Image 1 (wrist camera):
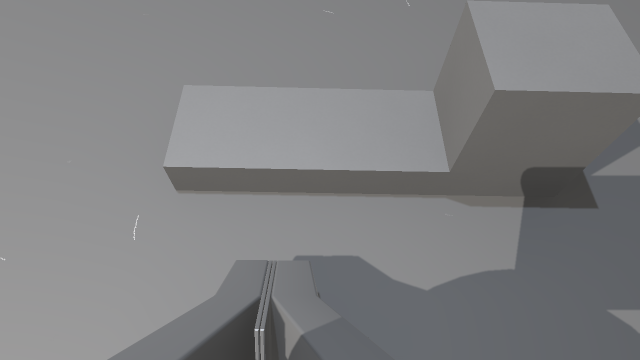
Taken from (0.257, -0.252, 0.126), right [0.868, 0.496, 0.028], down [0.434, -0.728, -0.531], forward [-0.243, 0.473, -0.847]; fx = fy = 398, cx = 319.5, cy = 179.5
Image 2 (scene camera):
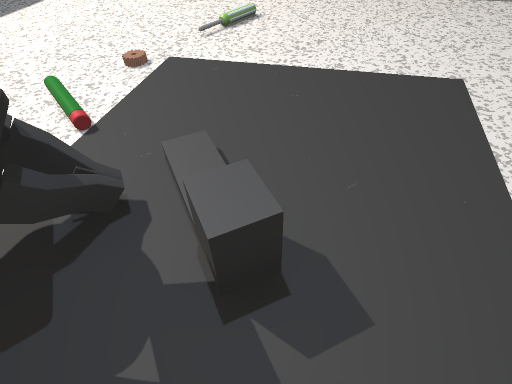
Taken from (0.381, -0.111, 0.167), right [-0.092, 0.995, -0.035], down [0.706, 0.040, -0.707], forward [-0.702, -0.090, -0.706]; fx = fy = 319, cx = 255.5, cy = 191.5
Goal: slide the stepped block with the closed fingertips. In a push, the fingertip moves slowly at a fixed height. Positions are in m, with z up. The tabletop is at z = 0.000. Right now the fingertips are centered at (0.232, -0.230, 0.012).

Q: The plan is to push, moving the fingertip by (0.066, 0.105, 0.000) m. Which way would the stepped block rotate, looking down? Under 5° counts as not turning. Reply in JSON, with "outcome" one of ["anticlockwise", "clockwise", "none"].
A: {"outcome": "anticlockwise"}
